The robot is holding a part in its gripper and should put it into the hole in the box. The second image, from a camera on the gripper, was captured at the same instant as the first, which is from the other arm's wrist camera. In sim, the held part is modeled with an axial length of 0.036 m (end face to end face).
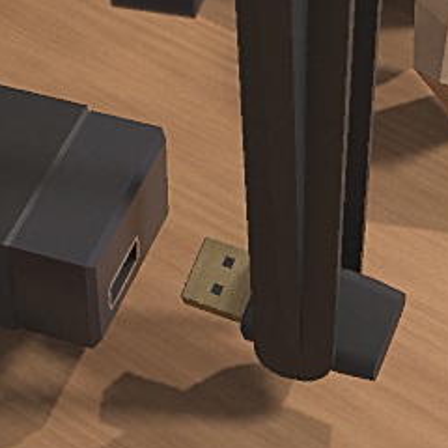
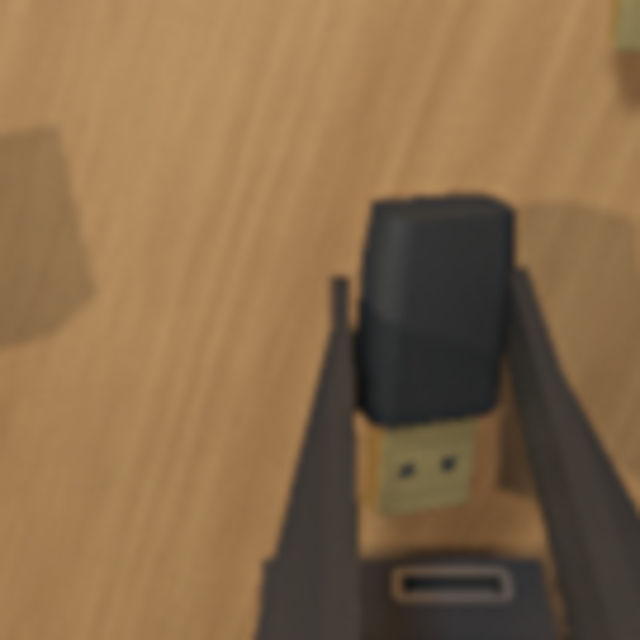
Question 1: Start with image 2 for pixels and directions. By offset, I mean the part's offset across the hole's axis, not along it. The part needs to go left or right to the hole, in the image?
Right
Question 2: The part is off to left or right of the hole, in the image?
Left
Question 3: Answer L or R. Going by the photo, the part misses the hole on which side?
L
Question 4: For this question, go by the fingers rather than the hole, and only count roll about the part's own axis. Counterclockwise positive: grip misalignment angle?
+24.3°
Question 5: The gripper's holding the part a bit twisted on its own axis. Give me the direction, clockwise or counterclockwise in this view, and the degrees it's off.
Counterclockwise, 24.3°
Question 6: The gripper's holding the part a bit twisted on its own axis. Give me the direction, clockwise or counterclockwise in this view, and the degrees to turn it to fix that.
Clockwise, 24.3°
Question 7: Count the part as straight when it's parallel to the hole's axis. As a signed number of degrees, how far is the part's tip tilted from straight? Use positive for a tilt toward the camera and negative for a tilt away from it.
+2.5°
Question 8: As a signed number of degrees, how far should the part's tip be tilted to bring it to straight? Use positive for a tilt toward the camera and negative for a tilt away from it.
-2.5°
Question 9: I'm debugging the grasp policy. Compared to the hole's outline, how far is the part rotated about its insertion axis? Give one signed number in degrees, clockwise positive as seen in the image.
-24.1°
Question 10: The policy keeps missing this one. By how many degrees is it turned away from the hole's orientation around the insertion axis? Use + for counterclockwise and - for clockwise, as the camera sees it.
24.1°
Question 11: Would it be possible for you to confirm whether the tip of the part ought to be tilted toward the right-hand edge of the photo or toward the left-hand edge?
It ought to be tilted toward the right-hand edge.
